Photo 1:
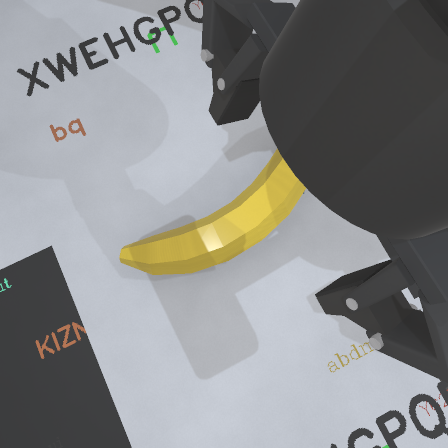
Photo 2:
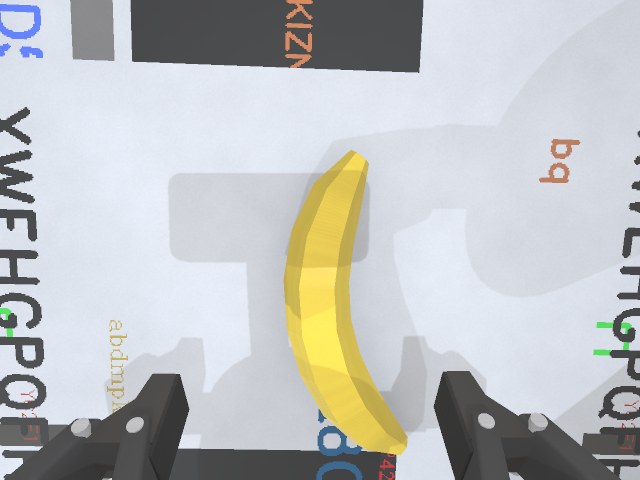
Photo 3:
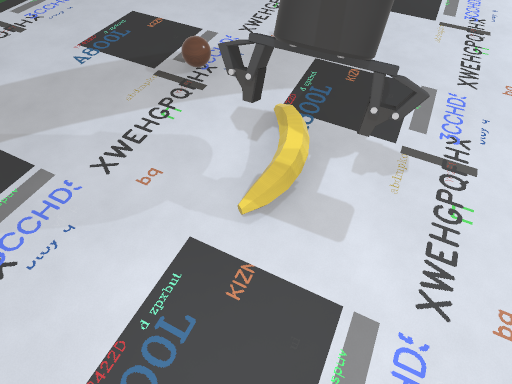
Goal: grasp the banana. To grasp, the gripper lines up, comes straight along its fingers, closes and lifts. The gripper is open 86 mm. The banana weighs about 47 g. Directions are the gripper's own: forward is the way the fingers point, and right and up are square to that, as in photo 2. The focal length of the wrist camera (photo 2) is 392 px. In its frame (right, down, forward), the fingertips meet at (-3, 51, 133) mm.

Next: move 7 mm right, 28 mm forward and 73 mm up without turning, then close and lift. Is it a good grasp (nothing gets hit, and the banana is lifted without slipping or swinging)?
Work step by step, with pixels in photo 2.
Open fingertips: (190, 155) and (475, 156)
Their height above the table: 49 mm
Way in: clear.
Between the pads: nothing. They close 51 mm to the side of it.
Answer: No

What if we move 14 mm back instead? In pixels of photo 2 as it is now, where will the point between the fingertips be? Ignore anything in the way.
(312, 430)

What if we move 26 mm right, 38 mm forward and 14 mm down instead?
(370, 336)
